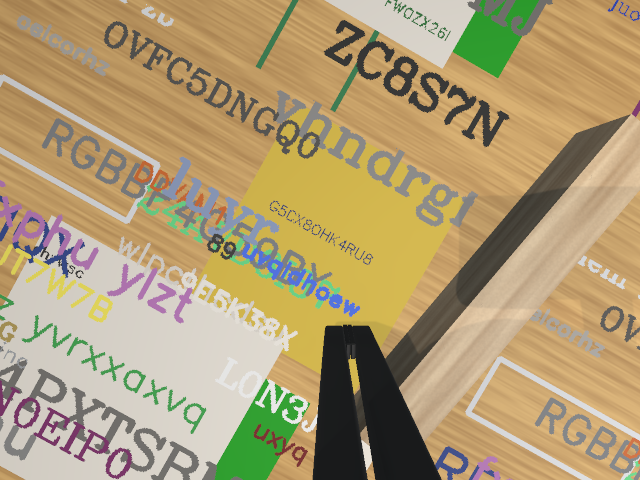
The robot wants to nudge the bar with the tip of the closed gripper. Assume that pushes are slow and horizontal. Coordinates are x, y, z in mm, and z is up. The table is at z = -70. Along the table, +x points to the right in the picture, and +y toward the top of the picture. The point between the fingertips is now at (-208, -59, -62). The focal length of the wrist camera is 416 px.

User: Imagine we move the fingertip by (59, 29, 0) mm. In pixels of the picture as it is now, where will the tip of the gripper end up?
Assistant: (507, 253)

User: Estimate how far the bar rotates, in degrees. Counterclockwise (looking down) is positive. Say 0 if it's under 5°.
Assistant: 0
